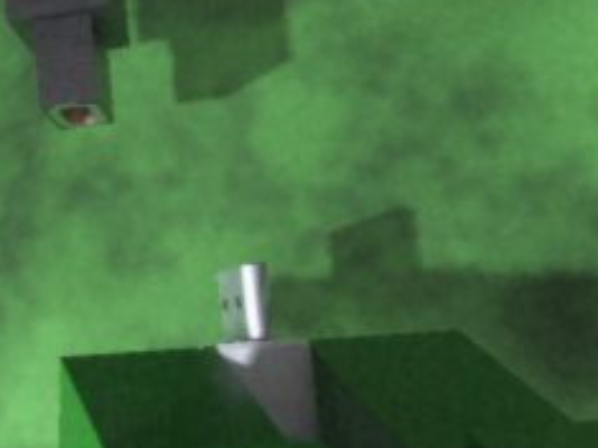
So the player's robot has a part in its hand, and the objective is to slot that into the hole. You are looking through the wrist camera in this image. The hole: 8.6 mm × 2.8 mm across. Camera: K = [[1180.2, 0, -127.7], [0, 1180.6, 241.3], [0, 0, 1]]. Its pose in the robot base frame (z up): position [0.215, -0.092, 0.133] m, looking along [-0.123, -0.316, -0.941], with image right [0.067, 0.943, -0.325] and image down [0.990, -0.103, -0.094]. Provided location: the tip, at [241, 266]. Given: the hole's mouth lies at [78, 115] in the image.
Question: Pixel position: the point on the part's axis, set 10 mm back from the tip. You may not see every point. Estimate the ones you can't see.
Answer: [253, 375]
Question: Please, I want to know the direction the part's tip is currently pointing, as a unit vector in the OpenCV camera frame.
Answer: [-0.07, -0.99, 0.12]
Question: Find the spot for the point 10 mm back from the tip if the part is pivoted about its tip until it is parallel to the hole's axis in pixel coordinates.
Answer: [253, 375]
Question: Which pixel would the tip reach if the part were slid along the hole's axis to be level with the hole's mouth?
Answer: [223, 100]
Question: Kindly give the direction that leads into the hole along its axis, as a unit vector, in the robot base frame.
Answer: [-1.00, 0.00, 0.00]
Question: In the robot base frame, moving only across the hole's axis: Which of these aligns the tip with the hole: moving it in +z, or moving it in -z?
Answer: +z
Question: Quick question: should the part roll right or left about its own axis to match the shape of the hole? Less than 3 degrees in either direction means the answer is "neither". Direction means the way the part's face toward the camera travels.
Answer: Left
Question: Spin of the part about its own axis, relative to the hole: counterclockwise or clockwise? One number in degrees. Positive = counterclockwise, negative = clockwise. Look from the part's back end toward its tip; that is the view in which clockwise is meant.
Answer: -21
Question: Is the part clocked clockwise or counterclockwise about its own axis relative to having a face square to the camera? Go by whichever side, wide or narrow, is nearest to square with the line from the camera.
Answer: Clockwise
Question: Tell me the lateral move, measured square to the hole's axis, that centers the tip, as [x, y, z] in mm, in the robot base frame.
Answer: [0.0, -13.3, 2.1]
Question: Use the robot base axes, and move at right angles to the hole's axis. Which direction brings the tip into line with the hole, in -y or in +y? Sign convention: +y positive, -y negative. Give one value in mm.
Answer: -13
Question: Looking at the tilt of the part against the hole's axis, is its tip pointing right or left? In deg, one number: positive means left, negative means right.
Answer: 0
